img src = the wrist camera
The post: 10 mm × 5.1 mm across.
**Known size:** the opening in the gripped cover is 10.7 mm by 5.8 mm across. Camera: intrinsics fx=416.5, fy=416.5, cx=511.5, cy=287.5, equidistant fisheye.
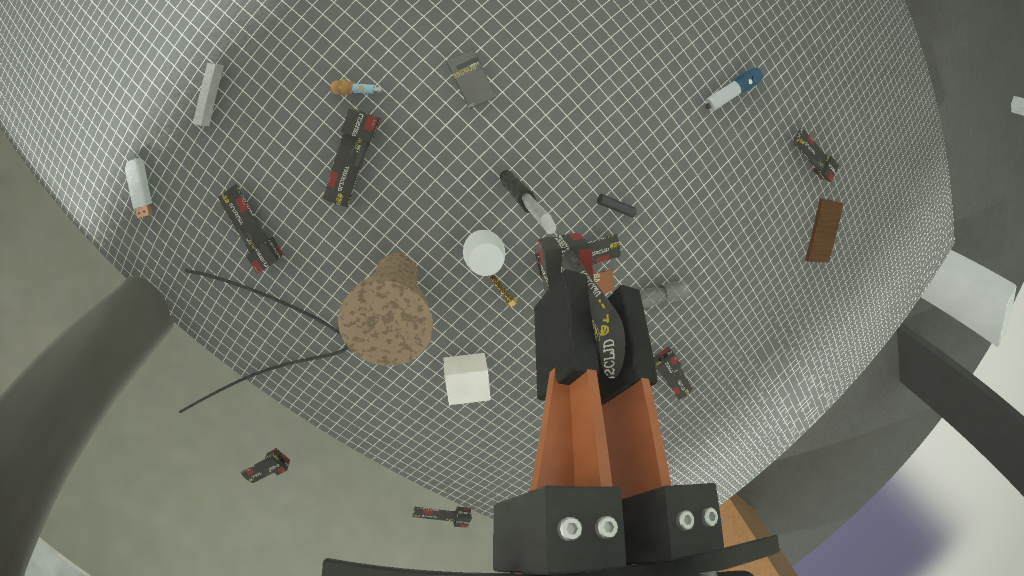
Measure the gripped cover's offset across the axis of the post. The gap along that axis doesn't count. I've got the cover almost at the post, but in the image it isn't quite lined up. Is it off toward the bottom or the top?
bottom
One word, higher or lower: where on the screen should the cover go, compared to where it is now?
higher
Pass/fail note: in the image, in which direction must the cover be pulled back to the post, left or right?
Right
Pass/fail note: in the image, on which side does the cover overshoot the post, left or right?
Left
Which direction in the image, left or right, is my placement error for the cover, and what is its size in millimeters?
Left, 2 mm
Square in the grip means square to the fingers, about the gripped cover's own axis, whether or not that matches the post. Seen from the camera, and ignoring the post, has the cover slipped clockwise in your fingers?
No
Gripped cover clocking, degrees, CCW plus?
+27°
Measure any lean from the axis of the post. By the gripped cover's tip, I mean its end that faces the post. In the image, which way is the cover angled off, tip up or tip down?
Tip down
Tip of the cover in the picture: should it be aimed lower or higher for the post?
higher
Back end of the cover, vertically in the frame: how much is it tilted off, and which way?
3°, up
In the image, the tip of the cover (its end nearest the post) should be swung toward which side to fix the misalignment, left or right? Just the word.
left
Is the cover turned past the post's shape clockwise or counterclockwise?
clockwise
